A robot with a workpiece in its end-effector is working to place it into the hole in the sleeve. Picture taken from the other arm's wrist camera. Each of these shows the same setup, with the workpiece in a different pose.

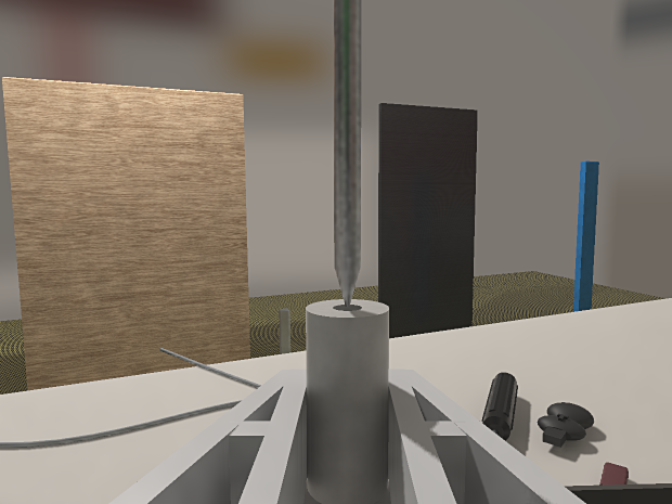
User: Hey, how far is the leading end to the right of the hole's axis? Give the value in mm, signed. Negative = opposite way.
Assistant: 0.0
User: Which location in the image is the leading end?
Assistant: (347, 306)

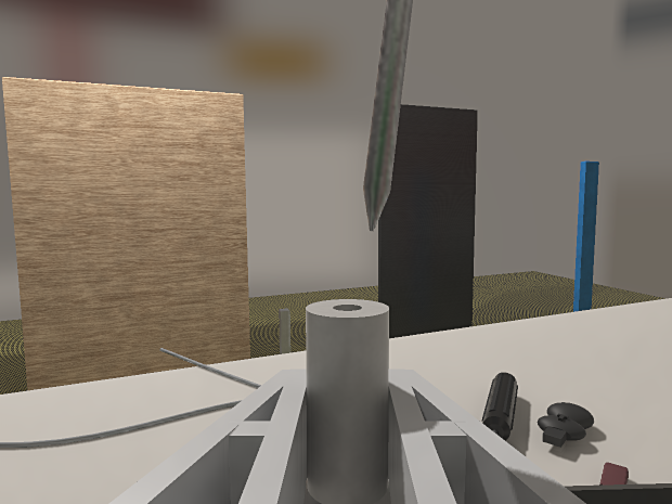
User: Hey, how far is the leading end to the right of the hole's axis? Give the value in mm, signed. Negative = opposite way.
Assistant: 2.9
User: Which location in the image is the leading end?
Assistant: (371, 231)

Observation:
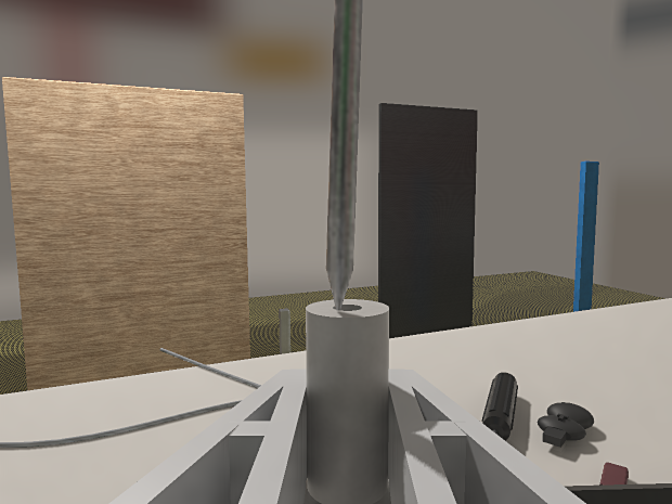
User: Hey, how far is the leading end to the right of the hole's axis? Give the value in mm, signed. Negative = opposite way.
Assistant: -1.1
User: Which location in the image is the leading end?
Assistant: (338, 310)

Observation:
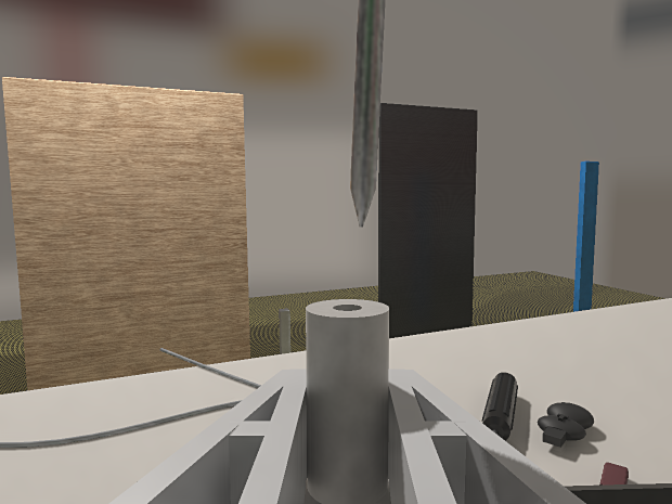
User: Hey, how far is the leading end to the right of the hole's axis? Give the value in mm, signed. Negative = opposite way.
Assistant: 1.7
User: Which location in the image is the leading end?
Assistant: (361, 227)

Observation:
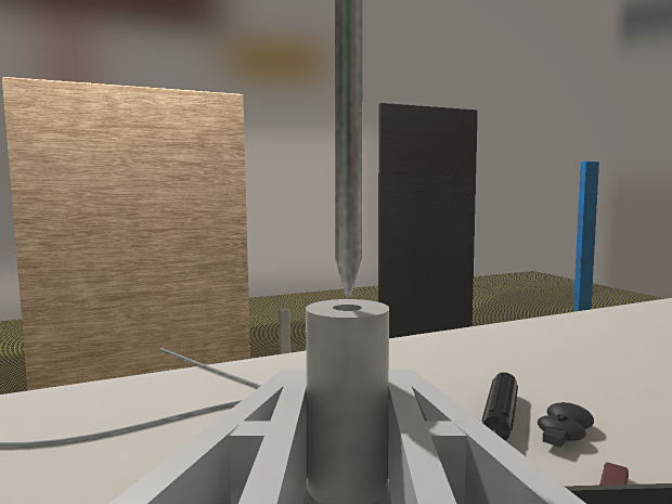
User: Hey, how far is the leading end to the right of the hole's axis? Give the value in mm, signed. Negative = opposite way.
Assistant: 0.1
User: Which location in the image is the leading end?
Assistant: (348, 298)
